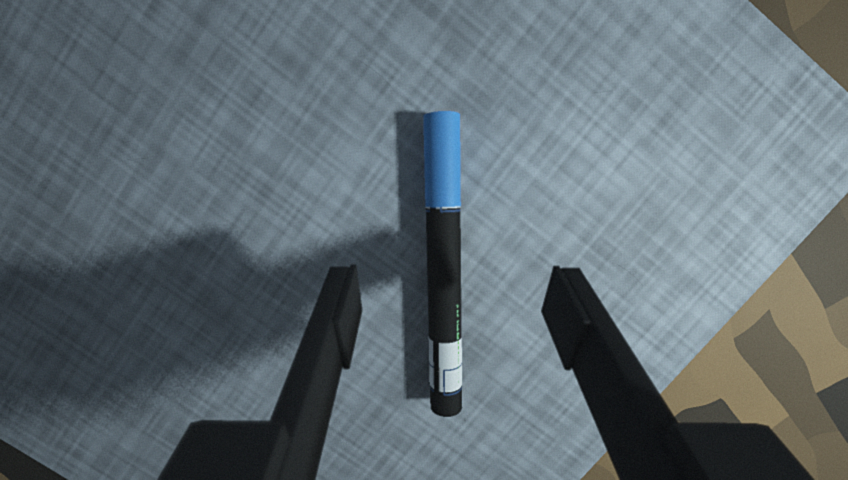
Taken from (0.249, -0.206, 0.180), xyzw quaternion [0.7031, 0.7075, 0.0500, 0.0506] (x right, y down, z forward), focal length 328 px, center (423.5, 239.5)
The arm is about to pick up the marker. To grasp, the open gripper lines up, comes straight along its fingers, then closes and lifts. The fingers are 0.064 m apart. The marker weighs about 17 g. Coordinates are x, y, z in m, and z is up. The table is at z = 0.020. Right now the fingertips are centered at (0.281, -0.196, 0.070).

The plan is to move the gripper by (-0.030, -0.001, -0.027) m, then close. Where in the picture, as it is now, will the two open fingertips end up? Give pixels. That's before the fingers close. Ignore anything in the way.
(369, 199) and (524, 200)

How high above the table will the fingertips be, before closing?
0.023 m

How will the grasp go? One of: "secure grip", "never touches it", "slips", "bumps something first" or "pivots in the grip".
never touches it

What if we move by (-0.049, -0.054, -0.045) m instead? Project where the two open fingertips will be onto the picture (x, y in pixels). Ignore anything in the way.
(257, 155) and (397, 155)

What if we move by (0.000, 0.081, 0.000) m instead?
(596, 289) and (783, 290)

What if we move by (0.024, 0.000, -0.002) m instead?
(362, 351) and (540, 352)

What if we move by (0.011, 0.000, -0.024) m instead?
(371, 297) and (523, 298)

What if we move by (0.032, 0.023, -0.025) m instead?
(425, 343) and (572, 344)

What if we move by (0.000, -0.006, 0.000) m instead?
(343, 287) and (530, 288)
